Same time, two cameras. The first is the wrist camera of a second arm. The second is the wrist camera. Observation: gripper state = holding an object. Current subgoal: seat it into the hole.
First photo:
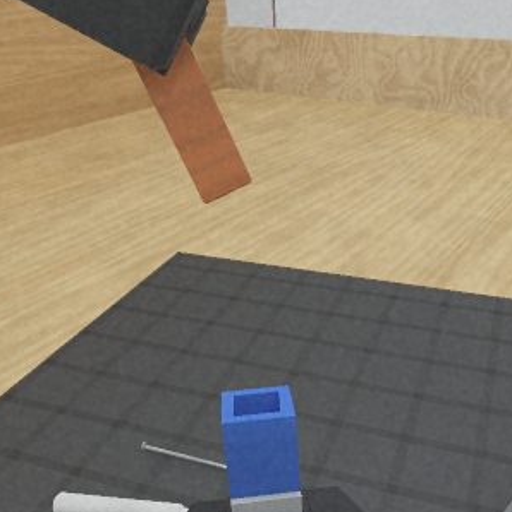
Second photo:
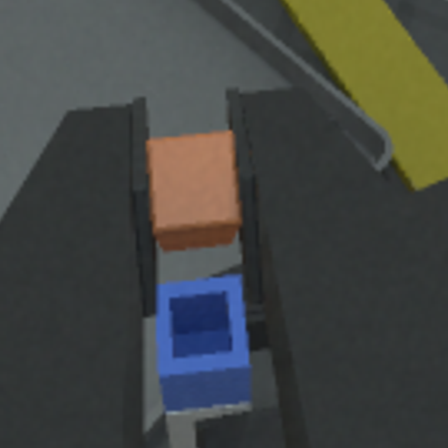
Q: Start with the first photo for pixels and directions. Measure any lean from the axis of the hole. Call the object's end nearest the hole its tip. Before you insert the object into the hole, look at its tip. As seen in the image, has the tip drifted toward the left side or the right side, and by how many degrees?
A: The right side, 21 degrees
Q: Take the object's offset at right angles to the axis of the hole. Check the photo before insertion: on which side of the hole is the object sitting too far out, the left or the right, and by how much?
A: The left, 1.2 mm
